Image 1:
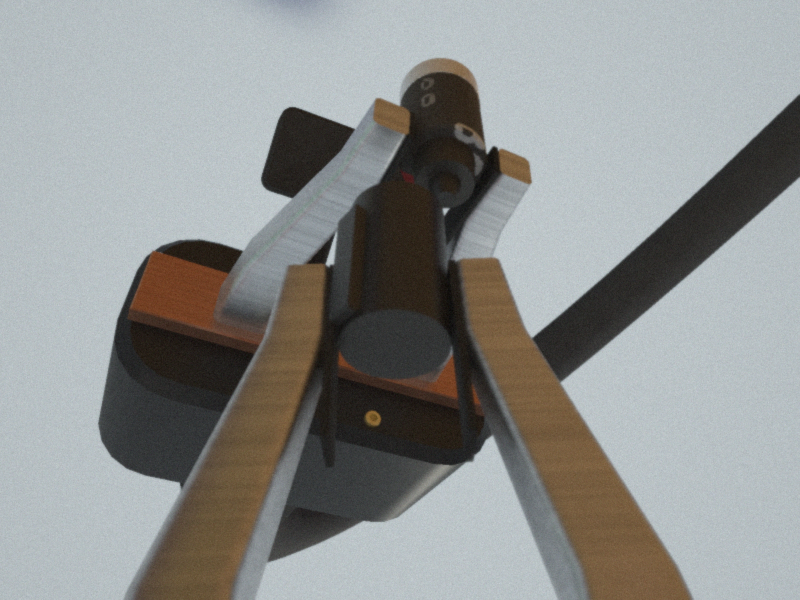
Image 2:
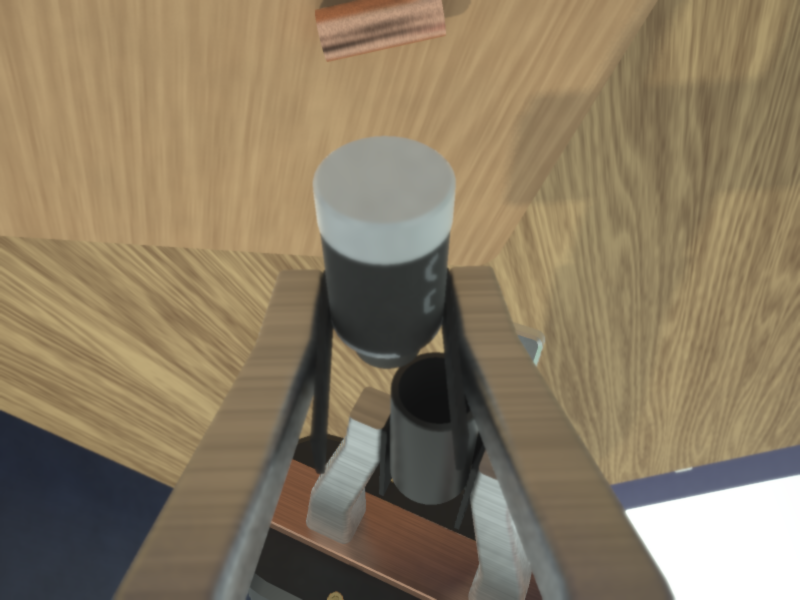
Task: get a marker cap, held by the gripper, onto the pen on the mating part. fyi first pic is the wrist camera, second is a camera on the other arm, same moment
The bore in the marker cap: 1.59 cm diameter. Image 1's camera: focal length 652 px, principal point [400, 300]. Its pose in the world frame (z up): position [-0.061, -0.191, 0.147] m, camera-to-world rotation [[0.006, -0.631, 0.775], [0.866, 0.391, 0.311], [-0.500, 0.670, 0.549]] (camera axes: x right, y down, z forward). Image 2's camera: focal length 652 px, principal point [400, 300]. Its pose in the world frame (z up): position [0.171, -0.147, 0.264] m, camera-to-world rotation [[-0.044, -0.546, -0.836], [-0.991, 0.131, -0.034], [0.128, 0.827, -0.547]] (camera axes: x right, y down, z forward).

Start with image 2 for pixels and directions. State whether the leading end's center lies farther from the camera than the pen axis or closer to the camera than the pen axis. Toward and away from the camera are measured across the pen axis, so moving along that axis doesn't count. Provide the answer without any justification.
closer

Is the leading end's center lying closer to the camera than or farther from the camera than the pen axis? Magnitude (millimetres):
2 mm closer

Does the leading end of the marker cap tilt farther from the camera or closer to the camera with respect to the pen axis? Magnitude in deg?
2 degrees farther
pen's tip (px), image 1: [445, 199]
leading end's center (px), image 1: [397, 217]
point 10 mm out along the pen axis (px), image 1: [447, 230]
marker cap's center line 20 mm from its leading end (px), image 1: [395, 290]
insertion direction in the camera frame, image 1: [0.01, -0.72, 0.69]
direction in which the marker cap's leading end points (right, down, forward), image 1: [0.01, -0.74, 0.67]
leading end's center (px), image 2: [437, 389]
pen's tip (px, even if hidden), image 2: [388, 356]
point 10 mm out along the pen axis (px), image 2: [388, 384]
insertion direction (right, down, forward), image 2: [0.00, -0.64, -0.77]
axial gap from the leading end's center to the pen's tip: 8 mm
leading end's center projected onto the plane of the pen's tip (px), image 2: [439, 367]
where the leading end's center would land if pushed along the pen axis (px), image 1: [397, 194]

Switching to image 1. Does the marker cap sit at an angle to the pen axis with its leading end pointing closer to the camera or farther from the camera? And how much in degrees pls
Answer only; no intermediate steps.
2 degrees closer
